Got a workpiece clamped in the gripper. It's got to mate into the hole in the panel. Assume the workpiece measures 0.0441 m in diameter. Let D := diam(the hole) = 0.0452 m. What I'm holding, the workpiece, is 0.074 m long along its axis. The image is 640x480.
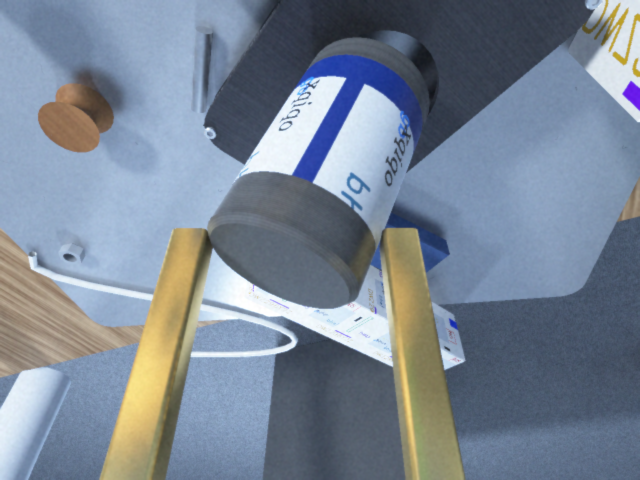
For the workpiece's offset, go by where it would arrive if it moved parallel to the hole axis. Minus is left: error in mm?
-3.8 mm
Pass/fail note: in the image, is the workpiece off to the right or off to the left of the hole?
Off to the left
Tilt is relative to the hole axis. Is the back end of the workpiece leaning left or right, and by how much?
Left, 23°
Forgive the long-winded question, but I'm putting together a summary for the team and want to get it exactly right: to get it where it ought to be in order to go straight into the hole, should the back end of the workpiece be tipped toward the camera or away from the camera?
Toward
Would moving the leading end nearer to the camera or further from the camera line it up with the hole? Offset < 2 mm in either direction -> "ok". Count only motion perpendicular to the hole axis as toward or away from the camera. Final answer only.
further
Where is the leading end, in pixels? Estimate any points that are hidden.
(368, 94)
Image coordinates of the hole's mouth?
(378, 93)
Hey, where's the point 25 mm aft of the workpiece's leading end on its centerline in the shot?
(343, 143)
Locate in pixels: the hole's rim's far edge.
(385, 142)
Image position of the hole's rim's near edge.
(369, 32)
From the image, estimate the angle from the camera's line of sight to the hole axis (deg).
27
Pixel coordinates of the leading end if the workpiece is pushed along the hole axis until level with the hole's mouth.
(366, 79)
